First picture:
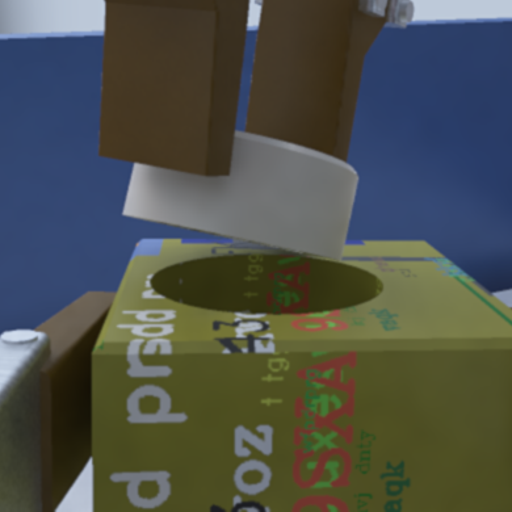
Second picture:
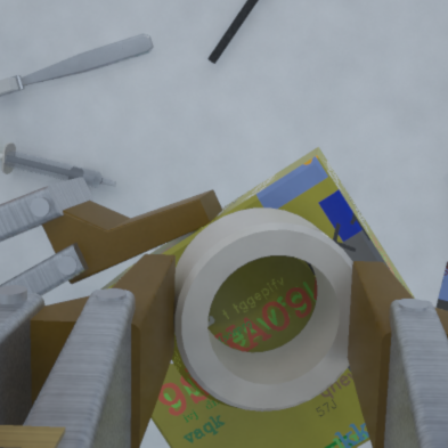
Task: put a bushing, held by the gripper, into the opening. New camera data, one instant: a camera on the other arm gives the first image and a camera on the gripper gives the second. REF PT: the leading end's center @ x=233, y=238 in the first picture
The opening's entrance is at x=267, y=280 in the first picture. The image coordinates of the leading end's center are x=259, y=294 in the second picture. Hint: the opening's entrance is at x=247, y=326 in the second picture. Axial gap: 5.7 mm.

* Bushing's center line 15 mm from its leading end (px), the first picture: x=251, y=156
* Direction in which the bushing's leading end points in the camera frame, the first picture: [-0.21, 0.97, -0.09]
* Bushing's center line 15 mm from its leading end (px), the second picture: x=273, y=318
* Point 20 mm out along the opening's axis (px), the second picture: x=236, y=356
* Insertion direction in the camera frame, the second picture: [0.07, -0.09, 0.99]
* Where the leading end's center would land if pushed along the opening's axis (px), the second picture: x=261, y=288
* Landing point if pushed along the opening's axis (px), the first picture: x=232, y=269
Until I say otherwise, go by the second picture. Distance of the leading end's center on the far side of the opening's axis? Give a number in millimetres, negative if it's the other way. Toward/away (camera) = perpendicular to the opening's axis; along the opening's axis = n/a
-10
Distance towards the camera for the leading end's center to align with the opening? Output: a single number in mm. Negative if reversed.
-10
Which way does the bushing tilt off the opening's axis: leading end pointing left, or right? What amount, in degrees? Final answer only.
Left, 16°
